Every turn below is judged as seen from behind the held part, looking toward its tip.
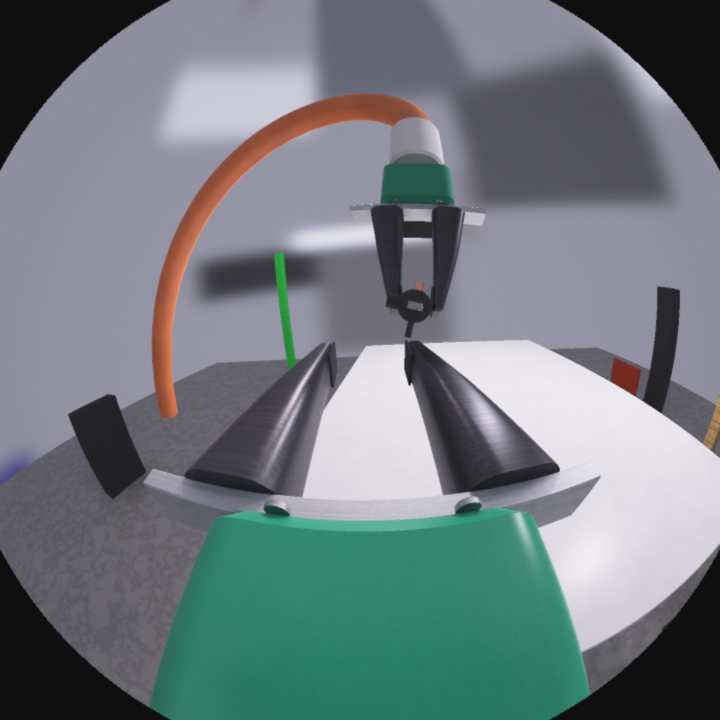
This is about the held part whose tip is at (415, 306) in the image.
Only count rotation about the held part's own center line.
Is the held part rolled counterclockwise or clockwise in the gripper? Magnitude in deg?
10° counterclockwise
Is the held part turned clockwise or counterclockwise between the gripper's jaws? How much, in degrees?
10° counterclockwise
